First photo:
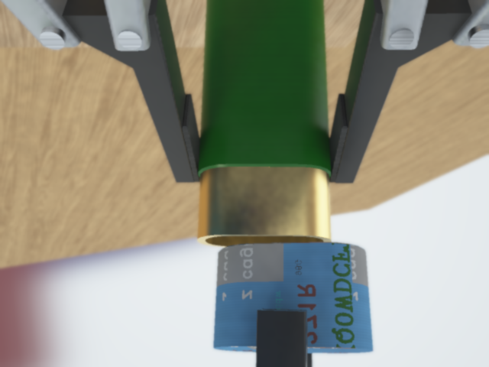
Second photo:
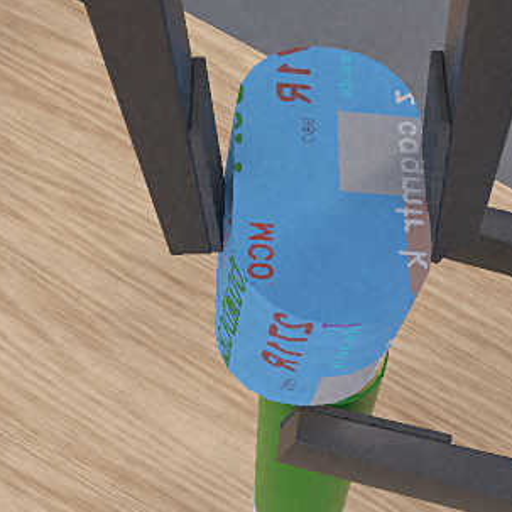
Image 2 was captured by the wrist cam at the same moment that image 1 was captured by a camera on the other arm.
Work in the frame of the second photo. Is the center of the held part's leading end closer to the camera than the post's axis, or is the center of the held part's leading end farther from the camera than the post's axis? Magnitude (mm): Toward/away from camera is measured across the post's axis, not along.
Closer, 7.8 mm
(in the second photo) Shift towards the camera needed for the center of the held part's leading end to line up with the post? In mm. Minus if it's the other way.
-7.8
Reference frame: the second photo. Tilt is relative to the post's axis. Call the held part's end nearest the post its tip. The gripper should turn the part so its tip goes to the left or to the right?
So the tip goes to the right.
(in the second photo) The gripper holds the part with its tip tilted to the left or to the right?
The tip is tilted to the left.
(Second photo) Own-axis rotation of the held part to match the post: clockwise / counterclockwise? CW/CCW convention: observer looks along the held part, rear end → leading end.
Clockwise
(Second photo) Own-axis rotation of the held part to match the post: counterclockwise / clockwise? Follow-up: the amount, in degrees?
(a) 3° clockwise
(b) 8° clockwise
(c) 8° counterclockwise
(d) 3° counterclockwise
b
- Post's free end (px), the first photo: (264, 241)
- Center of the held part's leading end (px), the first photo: (291, 254)
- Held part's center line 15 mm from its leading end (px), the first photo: (291, 307)
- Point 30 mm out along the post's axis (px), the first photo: (263, 355)
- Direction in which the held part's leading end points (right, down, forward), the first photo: [0.02, -0.92, 0.39]
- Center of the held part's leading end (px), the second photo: (300, 272)
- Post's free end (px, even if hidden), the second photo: (340, 241)
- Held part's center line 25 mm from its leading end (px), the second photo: (329, 179)
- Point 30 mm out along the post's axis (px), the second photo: (360, 124)
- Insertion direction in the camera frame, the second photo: [-0.07, 0.51, 0.86]
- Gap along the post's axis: 2.5 mm
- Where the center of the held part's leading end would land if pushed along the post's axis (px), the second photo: (299, 280)
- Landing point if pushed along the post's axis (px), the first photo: (290, 245)
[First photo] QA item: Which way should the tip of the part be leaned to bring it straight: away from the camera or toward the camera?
The tip should be leaned 6° toward the camera.
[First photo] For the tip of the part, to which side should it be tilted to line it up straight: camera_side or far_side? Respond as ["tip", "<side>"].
["tip", "camera_side"]
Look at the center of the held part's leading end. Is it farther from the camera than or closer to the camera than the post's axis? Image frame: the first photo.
Farther
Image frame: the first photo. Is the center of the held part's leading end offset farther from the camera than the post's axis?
Yes
